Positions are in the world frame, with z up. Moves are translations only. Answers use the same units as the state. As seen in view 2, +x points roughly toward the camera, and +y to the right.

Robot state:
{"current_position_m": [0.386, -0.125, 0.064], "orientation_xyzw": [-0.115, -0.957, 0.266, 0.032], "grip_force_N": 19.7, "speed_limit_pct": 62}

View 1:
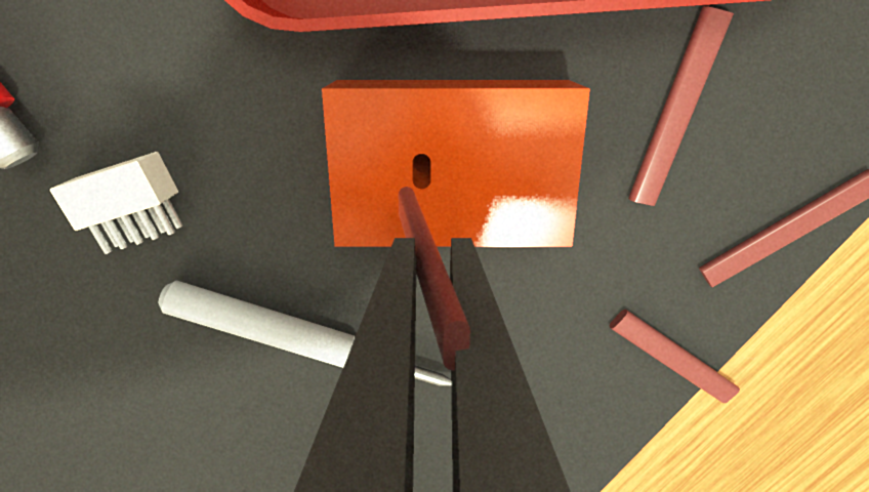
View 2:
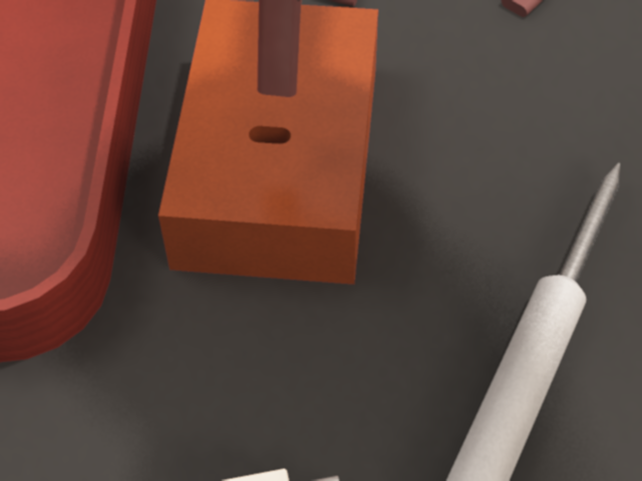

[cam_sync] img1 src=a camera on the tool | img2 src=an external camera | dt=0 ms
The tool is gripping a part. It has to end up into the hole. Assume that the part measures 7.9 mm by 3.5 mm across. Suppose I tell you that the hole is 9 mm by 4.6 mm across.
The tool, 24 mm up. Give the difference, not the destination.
[0.000, 0.000, 0.024]
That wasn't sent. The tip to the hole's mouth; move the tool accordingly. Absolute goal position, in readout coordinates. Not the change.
[0.383, -0.127, 0.047]
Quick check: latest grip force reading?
19.7 N
